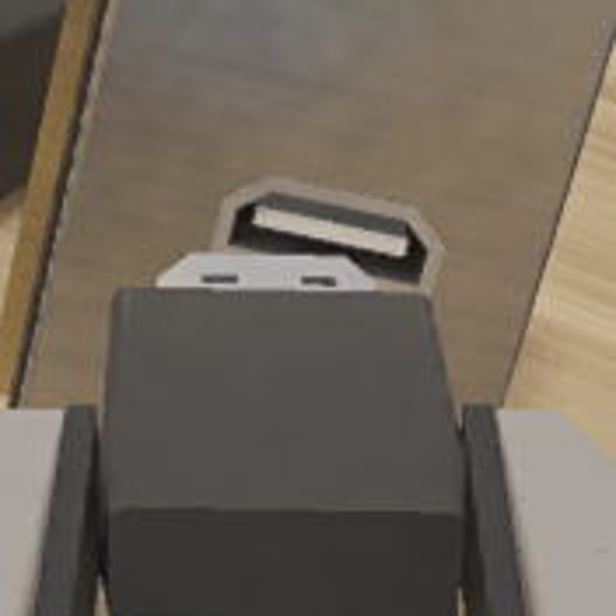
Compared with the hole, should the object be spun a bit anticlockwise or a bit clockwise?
clockwise
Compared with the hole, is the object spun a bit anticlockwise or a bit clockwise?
anticlockwise
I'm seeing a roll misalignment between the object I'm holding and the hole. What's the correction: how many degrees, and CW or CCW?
11° CW
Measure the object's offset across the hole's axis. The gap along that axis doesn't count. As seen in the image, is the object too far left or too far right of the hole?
Too far left
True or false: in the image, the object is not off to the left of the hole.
False
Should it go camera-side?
No.
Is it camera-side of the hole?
Yes.
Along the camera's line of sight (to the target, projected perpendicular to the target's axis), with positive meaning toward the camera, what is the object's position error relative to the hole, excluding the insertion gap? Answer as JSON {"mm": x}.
{"mm": 5.1}
